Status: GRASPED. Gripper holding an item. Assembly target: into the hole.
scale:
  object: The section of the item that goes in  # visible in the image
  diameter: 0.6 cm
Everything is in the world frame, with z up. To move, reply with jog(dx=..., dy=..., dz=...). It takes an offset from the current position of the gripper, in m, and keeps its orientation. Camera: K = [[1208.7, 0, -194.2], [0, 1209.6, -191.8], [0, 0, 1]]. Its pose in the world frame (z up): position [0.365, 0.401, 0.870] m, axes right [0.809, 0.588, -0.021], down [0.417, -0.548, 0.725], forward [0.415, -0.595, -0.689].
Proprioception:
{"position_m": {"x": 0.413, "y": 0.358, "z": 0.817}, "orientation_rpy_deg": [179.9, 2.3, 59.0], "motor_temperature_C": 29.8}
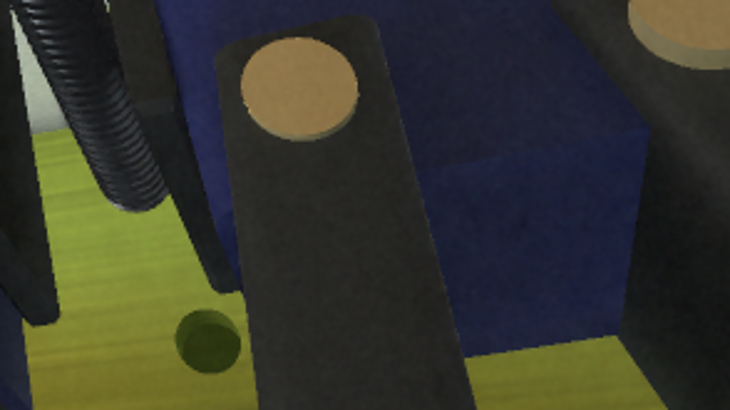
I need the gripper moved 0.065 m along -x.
jog(dx=-0.065, dy=0.000, dz=0.000)
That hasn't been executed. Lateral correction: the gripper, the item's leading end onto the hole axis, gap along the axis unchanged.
jog(dx=0.000, dy=0.000, dz=0.001)
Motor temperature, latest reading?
29.8 C
